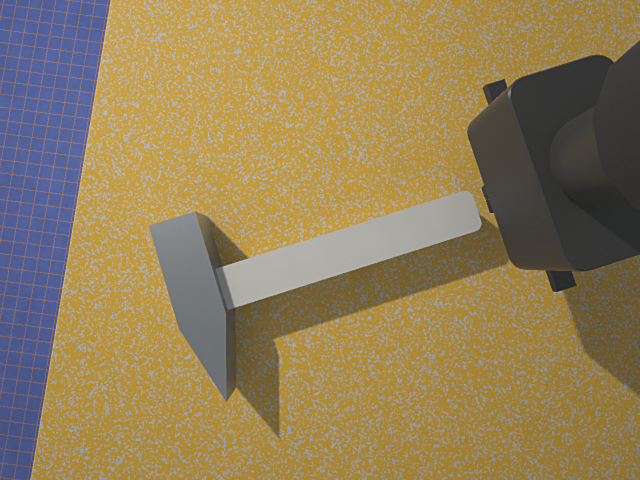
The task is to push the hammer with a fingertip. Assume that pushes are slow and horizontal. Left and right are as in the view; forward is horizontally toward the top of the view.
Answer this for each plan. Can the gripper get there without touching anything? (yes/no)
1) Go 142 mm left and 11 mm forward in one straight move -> no
